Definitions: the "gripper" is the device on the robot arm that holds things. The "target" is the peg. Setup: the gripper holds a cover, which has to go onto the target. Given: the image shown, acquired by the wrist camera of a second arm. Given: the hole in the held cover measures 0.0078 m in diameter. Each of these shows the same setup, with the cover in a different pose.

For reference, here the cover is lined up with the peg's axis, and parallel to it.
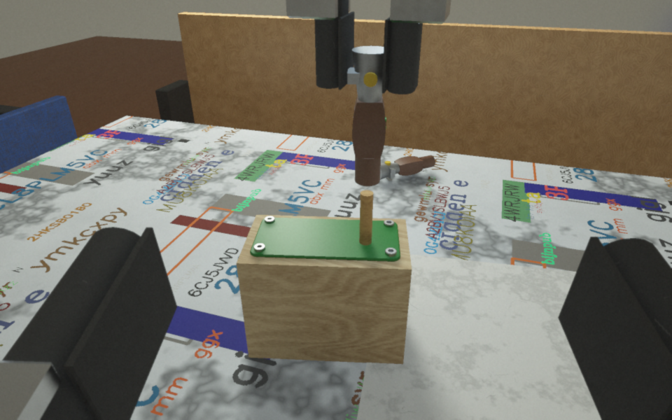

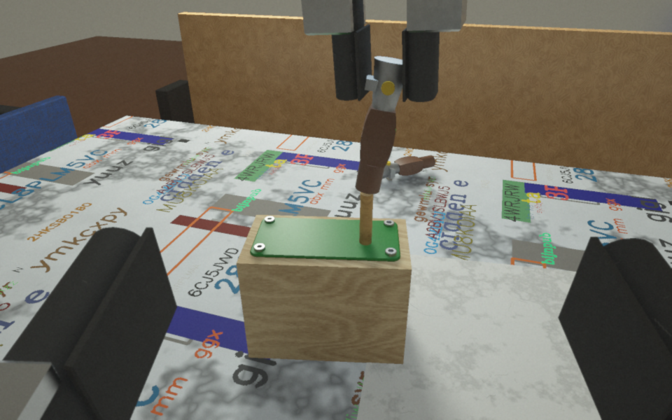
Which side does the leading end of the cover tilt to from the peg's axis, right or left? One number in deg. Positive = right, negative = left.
-9
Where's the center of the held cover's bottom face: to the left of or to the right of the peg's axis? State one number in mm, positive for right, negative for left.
0.1
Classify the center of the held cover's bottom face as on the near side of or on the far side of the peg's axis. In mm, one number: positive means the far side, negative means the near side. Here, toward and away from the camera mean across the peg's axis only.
-0.2
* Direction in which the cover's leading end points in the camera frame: [-0.15, 0.89, 0.42]

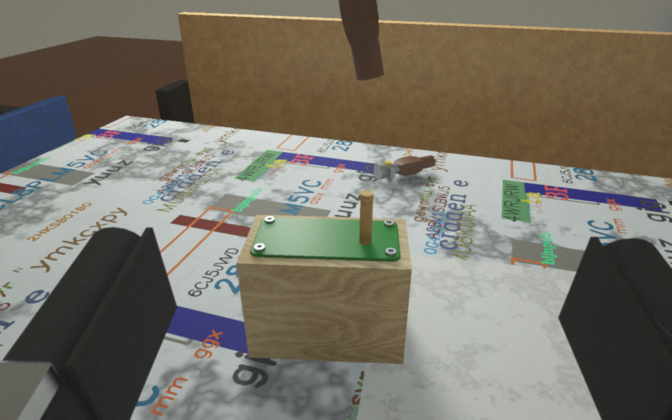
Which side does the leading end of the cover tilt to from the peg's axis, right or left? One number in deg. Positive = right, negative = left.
12
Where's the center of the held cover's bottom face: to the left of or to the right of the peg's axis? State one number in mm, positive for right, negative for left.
0.1
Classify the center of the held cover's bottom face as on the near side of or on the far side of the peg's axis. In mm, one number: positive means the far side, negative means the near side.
0.2
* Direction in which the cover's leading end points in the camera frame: [0.20, 0.91, 0.37]

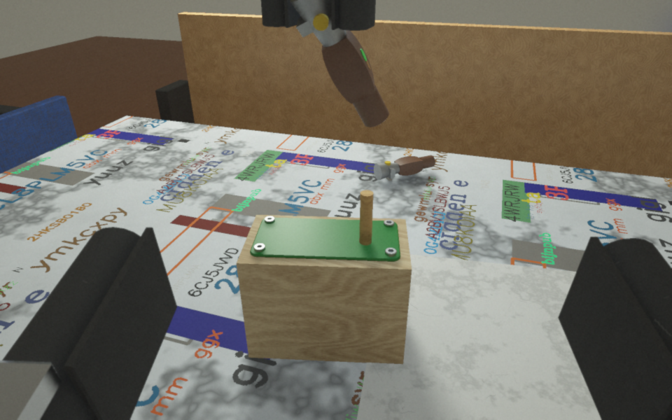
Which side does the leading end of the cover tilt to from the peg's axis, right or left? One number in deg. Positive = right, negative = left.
26
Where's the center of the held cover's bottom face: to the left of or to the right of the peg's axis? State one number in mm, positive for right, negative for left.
3.8
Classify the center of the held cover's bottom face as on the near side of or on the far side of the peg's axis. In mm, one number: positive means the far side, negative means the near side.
-2.6
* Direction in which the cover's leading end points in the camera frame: [0.46, 0.68, 0.57]

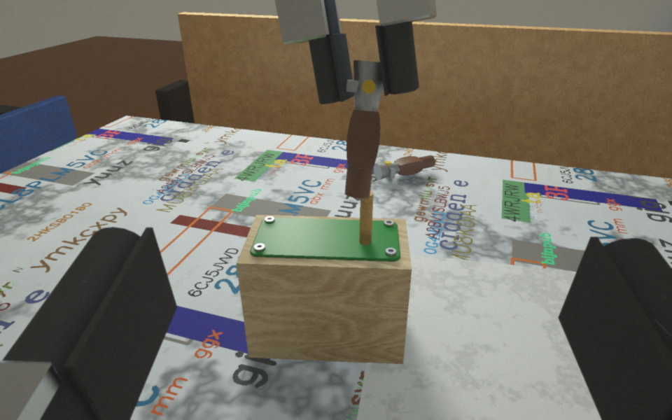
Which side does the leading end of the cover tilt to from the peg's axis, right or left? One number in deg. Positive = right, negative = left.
-5
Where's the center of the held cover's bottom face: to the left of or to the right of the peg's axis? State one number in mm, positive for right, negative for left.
-5.3
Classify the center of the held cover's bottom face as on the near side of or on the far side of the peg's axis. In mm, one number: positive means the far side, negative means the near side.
-6.0
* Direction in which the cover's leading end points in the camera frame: [-0.09, 0.96, 0.27]

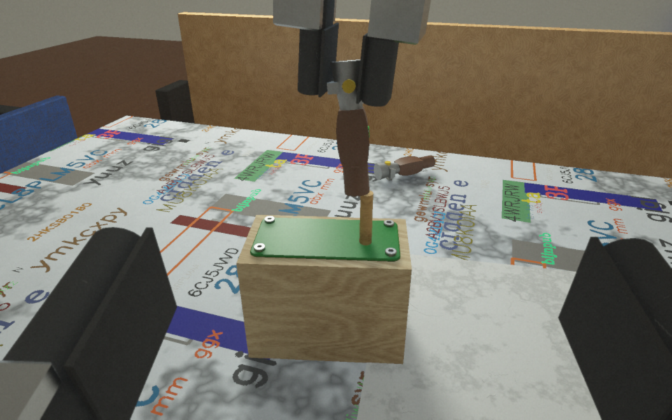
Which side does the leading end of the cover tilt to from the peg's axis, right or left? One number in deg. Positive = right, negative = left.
5
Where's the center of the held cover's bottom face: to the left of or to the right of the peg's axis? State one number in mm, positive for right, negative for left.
-5.3
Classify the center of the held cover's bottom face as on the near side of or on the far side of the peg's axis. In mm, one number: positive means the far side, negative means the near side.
-3.2
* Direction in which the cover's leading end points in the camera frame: [0.08, 0.95, 0.29]

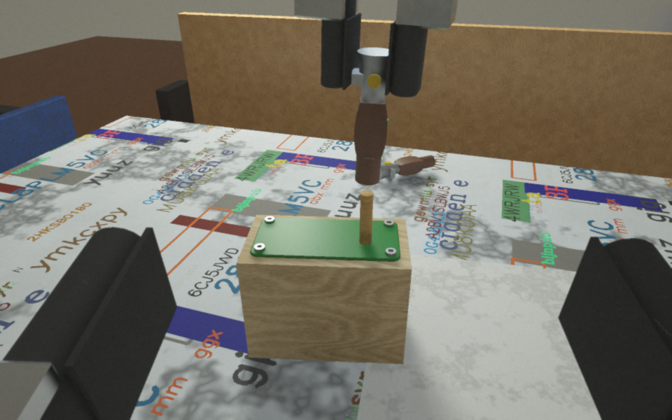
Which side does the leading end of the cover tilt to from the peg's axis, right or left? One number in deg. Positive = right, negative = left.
-2
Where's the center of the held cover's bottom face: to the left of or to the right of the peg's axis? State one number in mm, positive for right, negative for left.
-0.1
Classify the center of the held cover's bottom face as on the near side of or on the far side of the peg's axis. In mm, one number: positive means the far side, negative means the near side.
4.0
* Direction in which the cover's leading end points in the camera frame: [-0.03, 0.87, 0.50]

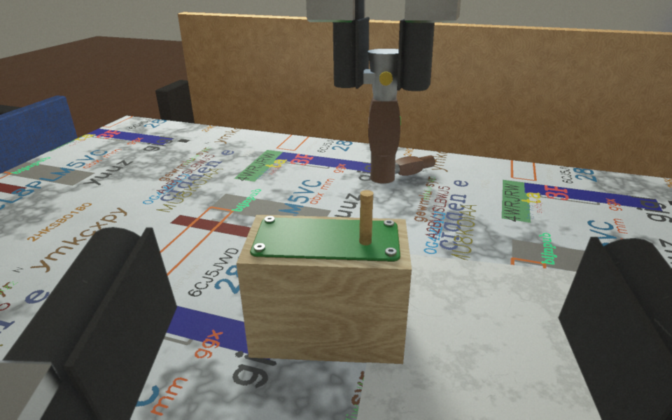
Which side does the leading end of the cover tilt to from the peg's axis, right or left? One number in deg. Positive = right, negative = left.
1
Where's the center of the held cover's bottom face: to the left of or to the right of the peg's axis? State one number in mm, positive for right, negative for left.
8.4
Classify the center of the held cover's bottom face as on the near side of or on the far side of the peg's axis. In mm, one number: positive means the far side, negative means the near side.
9.2
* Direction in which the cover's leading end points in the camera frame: [0.02, 0.91, 0.42]
